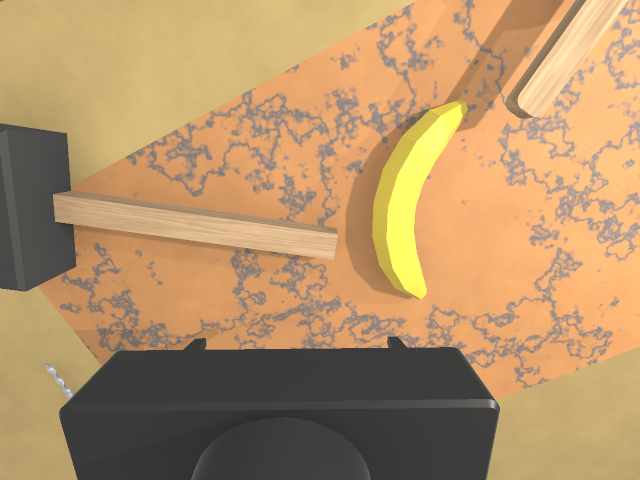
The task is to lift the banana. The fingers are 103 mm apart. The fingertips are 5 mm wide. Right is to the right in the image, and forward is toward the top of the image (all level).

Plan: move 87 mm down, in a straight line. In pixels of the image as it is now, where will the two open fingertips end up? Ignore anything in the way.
(241, 279) and (364, 278)

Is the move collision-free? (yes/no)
yes

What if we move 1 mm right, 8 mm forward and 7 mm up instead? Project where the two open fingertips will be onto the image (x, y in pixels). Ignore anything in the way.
(202, 336) and (392, 334)

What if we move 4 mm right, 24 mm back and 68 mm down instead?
(243, 316) and (372, 315)
